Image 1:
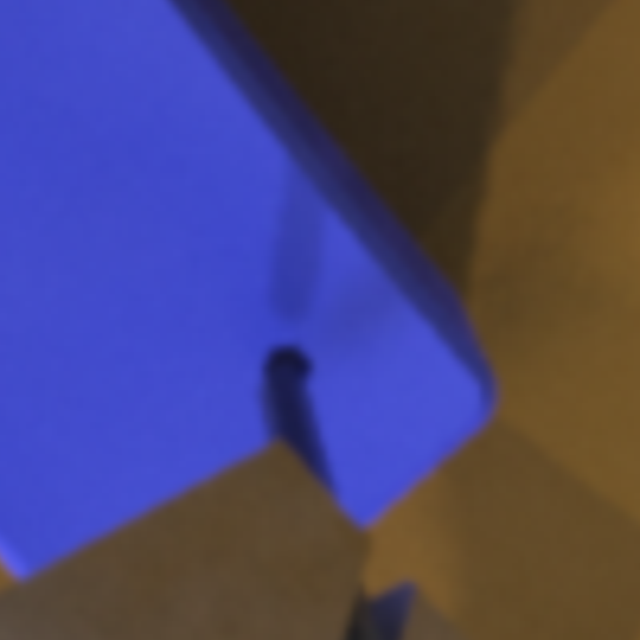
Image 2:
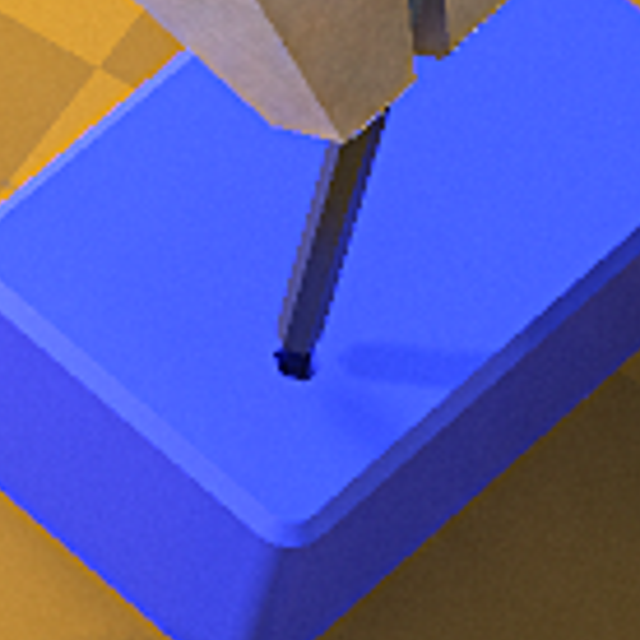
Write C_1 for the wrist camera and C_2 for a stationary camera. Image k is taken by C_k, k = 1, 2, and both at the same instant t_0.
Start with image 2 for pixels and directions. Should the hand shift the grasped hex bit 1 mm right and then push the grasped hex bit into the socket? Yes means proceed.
Yes. It's already straight, so go ahead.
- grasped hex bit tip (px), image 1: (282, 386)
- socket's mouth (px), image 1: (287, 369)
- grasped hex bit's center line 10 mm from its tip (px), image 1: (295, 441)
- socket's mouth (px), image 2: (298, 360)
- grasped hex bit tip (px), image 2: (297, 335)
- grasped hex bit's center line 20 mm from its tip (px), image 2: (346, 165)
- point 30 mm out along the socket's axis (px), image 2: (383, 91)
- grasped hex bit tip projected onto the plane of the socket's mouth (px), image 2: (291, 355)
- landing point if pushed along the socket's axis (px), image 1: (280, 376)
